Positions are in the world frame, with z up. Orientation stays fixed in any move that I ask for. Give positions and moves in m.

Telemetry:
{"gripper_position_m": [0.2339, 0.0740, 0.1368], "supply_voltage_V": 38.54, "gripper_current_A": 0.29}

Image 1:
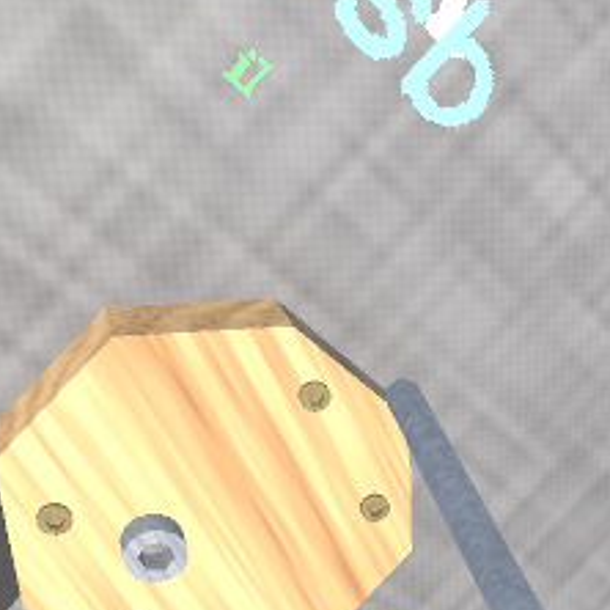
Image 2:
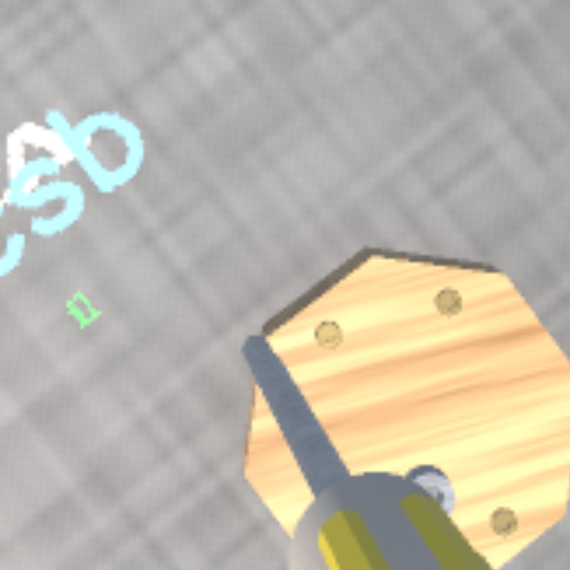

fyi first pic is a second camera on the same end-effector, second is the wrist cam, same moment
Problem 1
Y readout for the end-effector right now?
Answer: 0.0740

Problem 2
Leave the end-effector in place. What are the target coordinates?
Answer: [0.2339, 0.0740, 0.1368]

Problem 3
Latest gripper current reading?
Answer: 0.29 A
